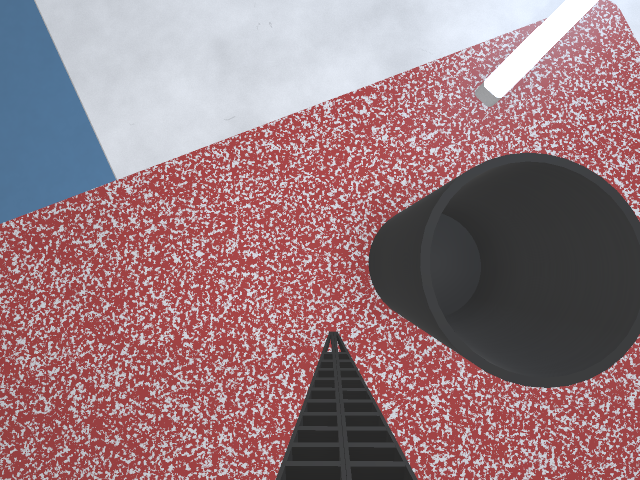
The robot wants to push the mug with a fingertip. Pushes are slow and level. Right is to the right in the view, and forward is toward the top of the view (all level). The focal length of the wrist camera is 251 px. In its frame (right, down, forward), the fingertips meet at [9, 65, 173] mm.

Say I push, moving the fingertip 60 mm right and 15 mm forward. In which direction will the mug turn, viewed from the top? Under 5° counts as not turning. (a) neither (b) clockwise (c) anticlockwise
c
